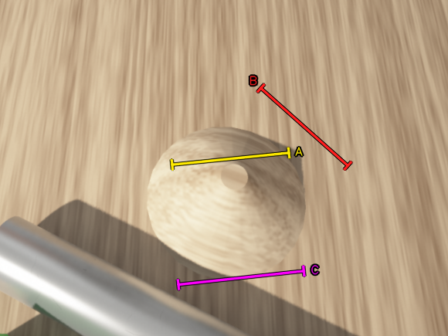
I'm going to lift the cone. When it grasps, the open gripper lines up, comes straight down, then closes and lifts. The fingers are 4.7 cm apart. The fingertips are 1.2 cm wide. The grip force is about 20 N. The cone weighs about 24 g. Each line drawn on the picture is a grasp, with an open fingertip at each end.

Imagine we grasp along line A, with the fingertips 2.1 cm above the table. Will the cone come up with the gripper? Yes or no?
No
